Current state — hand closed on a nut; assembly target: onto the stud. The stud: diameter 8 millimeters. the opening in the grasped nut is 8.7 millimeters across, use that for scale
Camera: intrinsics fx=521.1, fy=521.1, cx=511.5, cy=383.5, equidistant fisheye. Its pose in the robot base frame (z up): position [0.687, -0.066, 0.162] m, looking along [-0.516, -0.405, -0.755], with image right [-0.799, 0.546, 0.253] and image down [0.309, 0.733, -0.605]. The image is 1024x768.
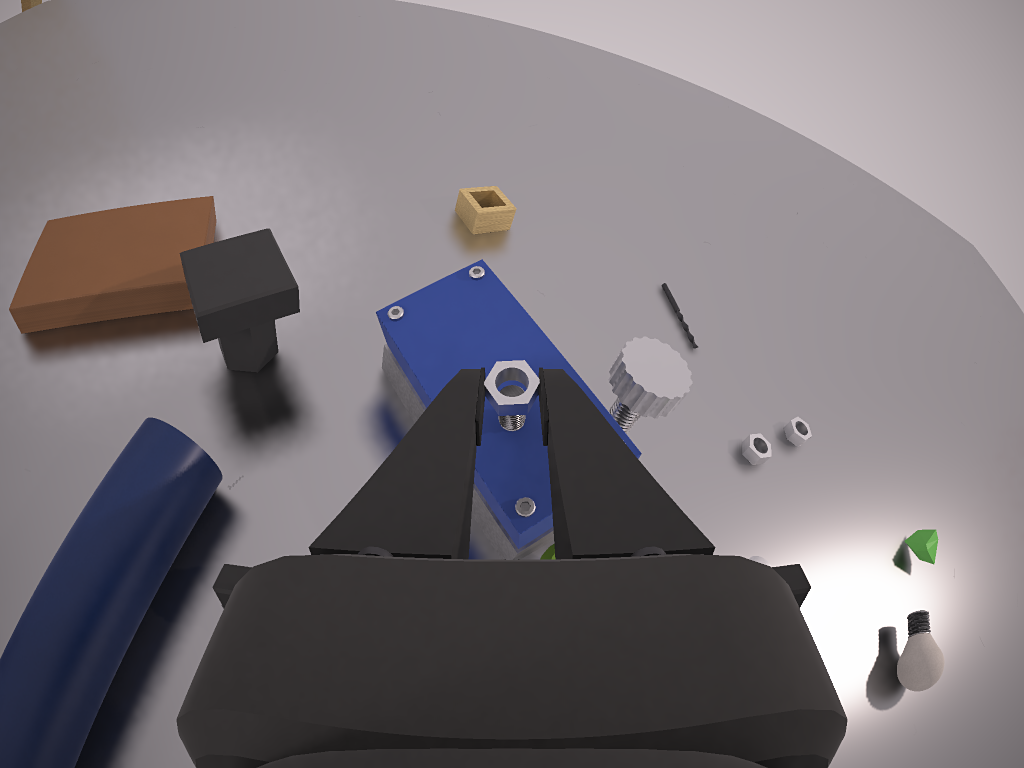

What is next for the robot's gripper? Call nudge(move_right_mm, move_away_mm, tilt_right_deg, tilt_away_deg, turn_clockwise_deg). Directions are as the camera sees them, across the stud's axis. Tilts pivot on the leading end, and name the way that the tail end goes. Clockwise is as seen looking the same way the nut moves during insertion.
nudge(0.0, -0.1, 0, 0, 0)
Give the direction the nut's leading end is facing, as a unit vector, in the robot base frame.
[-0.30, 0.00, -0.95]
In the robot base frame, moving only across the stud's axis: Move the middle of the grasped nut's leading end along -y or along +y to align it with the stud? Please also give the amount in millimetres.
+y, 0.1 mm
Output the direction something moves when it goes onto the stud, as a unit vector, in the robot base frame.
[-0.30, 0.00, -0.95]
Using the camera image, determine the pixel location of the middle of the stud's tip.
[512, 396]
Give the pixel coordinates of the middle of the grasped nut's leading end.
[512, 394]
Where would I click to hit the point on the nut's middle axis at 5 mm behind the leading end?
[512, 385]
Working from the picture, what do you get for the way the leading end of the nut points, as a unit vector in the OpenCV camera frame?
[0.00, 0.48, 0.87]
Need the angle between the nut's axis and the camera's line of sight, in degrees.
28 deg
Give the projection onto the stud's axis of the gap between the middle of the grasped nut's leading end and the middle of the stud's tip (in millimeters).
1.2 mm
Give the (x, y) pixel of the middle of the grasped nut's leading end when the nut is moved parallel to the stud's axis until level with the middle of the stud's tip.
[512, 396]
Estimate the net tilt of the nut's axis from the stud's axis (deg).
0 deg
